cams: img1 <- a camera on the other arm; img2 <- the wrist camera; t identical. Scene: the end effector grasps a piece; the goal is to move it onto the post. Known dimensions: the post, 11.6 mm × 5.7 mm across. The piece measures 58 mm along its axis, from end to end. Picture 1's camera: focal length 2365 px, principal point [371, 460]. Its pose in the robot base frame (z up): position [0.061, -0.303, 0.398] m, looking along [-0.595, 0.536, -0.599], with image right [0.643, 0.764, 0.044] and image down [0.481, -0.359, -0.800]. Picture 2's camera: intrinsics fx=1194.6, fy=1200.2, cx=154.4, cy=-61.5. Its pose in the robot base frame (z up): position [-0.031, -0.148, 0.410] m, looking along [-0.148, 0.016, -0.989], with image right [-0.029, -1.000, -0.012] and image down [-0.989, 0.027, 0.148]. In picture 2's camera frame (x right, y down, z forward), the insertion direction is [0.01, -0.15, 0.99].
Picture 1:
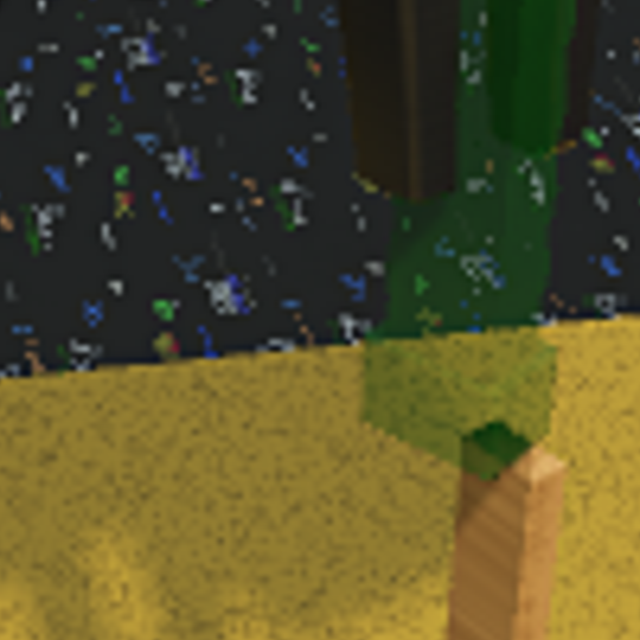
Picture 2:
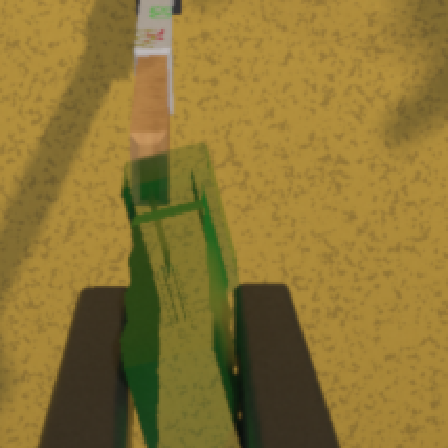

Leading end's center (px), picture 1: [454, 426]
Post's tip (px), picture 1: [515, 440]
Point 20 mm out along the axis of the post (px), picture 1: [529, 294]
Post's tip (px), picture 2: [149, 172]
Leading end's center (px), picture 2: [179, 208]
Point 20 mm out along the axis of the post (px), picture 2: [146, 223]
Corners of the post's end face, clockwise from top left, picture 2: [138, 144], [157, 144], [159, 200], [140, 200]
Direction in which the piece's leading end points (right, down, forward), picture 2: [0.01, -0.15, 0.99]
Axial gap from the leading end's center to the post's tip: 1 mm
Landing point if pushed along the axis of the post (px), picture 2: [179, 207]
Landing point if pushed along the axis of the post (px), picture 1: [454, 430]
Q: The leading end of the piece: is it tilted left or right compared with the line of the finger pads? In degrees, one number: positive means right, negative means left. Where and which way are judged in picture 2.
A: 0
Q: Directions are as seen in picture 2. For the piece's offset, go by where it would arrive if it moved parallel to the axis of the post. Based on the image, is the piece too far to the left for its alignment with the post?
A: No
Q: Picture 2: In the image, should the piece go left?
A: Yes
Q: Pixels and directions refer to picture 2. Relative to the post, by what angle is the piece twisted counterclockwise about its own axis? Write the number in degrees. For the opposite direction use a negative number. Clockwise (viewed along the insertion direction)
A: 13
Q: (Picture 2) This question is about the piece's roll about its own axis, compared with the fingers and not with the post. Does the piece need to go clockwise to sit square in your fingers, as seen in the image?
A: Yes
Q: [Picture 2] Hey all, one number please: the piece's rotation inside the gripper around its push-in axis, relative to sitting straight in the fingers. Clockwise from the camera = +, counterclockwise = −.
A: -13°
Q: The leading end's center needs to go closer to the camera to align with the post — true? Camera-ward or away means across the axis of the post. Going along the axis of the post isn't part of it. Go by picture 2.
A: Yes
